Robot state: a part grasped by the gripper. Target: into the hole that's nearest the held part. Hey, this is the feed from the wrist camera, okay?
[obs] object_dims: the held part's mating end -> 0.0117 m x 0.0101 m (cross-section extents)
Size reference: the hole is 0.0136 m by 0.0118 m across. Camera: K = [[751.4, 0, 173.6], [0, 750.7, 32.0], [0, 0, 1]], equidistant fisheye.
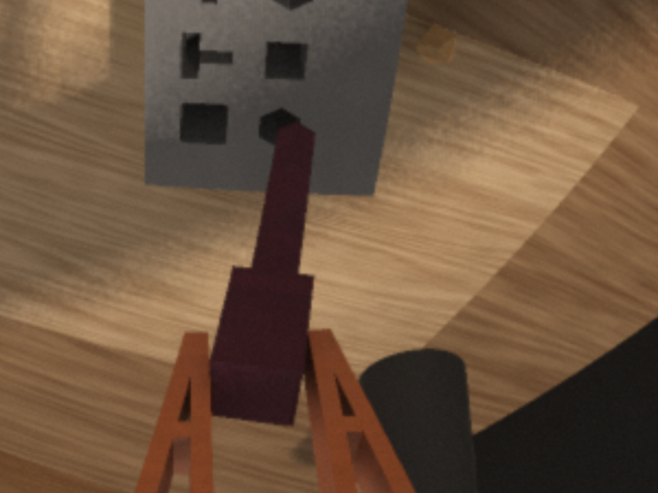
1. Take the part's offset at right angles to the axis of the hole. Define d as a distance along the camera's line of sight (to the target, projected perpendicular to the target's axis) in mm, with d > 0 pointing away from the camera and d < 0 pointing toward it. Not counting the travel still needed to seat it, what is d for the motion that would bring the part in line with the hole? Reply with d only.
3.1
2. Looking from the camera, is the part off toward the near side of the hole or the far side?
Near side
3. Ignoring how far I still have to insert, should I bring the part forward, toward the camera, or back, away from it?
I should bring it back.
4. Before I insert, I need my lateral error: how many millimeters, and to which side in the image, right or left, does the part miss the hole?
4.4 mm, right
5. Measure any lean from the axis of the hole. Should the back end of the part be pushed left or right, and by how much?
Right, 8°
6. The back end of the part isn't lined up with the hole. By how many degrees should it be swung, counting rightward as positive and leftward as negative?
+8°
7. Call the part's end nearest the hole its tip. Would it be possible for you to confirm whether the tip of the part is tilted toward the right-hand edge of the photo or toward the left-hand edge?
It is tilted toward the right-hand edge.
